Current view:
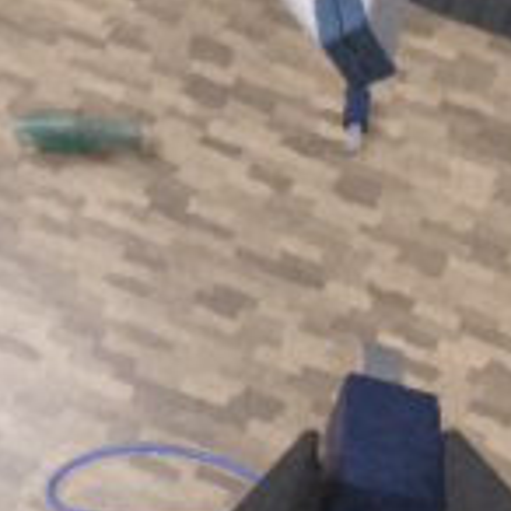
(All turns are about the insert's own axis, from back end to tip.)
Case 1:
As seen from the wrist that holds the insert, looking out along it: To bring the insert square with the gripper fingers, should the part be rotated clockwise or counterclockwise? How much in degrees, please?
Counterclockwise, 19°

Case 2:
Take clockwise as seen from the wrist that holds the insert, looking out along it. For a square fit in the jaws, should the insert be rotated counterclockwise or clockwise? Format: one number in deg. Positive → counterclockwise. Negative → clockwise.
19

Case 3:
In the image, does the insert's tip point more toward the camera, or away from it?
Away
